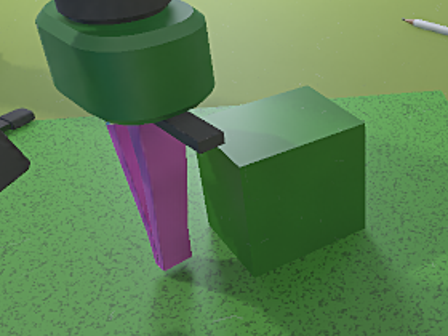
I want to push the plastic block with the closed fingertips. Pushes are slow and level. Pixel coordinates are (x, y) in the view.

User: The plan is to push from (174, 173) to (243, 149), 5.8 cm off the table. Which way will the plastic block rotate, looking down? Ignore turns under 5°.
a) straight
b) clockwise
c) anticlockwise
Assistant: a
